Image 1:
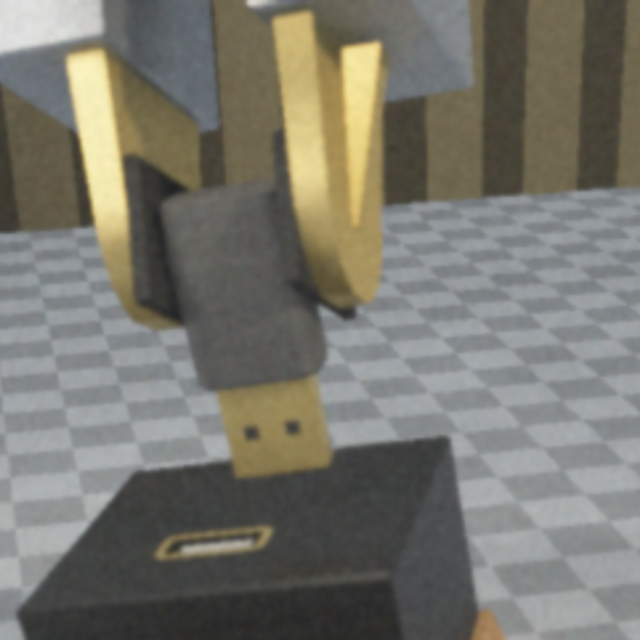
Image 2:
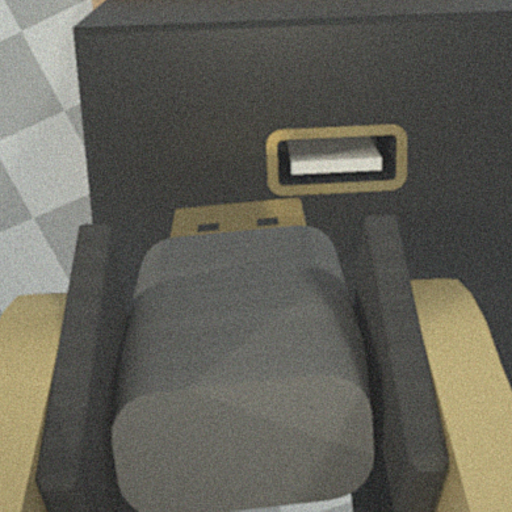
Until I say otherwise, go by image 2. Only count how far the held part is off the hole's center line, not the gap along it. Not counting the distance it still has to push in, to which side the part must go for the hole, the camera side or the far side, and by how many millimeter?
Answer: To the camera side, 1.7 mm.
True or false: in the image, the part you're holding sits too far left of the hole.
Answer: True
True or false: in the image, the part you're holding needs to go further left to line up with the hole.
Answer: False
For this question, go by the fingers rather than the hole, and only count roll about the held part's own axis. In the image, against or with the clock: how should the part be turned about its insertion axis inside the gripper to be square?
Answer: with the clock
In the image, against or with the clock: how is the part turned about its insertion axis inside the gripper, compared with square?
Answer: against the clock
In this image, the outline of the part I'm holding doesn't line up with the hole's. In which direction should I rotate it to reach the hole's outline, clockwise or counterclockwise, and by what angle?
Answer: Clockwise, 2.5°.
